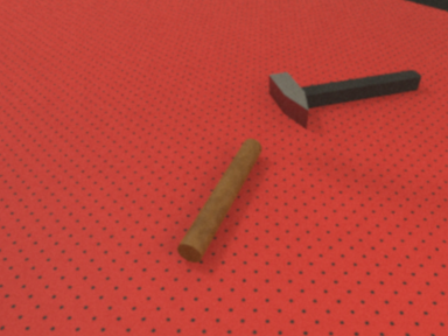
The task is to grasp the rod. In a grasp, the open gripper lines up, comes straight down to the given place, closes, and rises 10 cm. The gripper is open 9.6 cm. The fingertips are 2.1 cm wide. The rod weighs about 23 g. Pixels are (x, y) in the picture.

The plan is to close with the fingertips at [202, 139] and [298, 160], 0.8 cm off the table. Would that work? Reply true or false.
true
